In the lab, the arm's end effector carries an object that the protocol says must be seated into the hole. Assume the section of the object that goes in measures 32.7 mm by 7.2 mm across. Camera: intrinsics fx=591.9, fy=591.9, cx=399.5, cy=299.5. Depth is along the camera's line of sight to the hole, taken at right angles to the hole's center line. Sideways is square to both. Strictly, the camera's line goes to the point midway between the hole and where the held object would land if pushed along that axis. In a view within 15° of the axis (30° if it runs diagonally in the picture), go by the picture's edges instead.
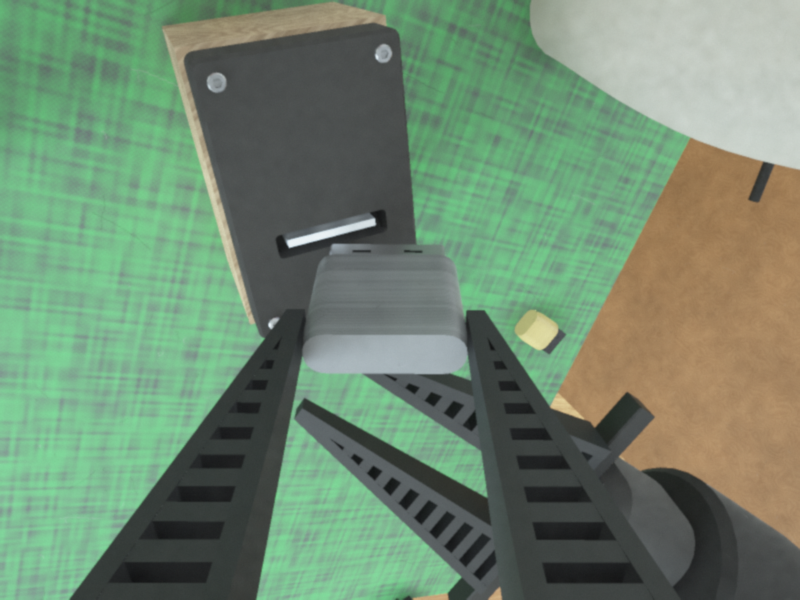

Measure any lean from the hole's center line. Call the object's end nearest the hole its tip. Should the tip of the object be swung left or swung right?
It should be swung left.
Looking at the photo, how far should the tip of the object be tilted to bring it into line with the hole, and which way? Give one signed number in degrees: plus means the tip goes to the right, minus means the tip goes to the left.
-20°
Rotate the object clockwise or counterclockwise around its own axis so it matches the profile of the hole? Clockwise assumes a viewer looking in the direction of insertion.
Counterclockwise
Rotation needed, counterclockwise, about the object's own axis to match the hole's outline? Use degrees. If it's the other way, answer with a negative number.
5
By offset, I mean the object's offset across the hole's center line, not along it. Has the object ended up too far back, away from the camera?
Yes
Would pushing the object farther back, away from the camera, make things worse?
Yes
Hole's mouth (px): (333, 233)
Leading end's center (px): (387, 254)
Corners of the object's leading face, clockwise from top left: (330, 243), (444, 244), (443, 265), (331, 265)
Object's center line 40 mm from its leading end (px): (385, 338)
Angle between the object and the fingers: 0°
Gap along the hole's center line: 7.6 mm
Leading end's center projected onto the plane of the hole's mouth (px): (378, 244)
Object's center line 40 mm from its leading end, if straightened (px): (449, 325)
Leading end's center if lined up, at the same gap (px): (341, 244)
